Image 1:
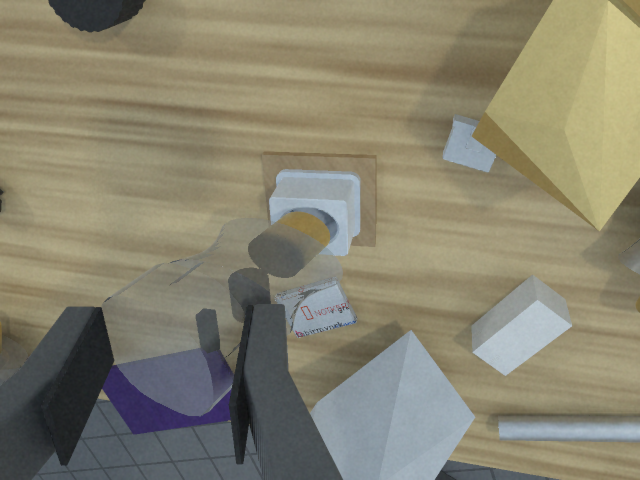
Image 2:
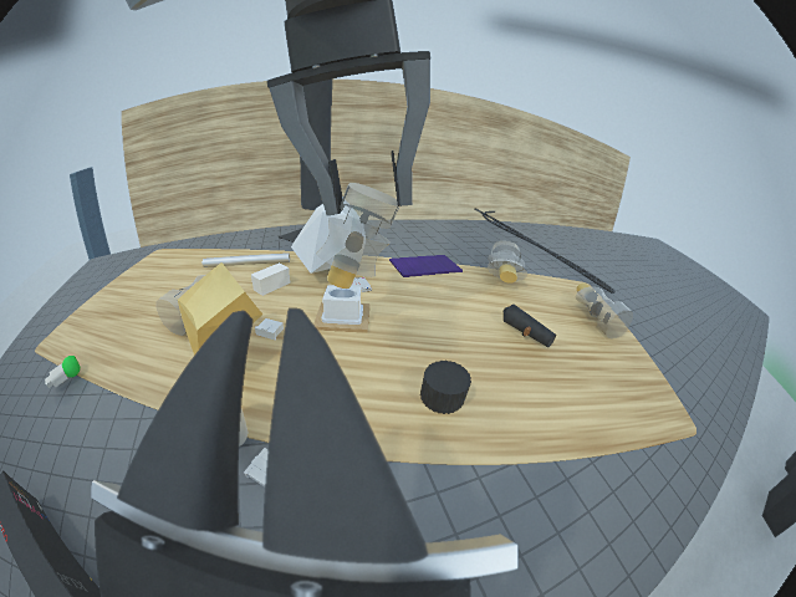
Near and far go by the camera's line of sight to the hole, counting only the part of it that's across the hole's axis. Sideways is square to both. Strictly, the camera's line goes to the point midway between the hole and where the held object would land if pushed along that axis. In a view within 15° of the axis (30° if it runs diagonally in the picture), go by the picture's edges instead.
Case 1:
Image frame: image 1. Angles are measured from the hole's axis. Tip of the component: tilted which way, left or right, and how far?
18° to the right
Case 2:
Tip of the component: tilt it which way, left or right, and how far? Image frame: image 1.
18° to the left
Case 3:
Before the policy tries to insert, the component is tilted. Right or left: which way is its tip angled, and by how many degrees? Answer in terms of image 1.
Right, 18 degrees
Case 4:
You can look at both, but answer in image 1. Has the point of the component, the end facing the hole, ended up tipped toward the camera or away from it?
Toward the camera
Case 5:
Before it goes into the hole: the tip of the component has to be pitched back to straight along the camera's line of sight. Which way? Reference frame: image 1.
Away from the lens
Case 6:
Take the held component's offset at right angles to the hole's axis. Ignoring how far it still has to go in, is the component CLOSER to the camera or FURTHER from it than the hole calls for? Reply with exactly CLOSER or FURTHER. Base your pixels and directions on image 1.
CLOSER
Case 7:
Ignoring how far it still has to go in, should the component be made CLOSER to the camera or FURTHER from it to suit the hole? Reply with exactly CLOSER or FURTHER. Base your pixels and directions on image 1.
FURTHER
